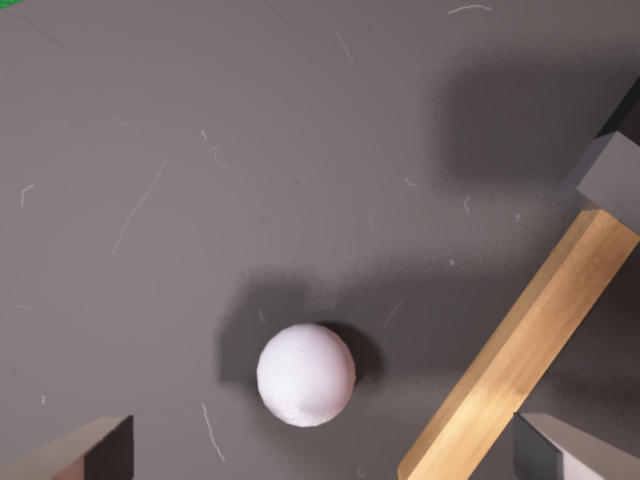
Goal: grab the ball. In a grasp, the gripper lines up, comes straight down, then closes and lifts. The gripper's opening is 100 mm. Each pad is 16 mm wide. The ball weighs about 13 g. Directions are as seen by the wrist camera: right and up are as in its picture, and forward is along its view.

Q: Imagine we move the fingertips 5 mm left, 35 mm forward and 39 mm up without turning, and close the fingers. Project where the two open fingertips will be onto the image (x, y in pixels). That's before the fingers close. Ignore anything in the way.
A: [165, 284] and [452, 281]

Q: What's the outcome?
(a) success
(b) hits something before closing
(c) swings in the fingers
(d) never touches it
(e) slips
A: d

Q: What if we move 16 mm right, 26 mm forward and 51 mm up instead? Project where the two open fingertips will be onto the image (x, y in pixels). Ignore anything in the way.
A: [219, 251] and [526, 248]
